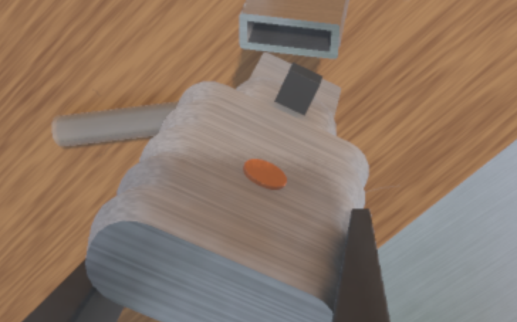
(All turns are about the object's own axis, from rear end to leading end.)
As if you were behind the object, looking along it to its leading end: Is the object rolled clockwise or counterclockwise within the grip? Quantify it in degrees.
clockwise, 30°
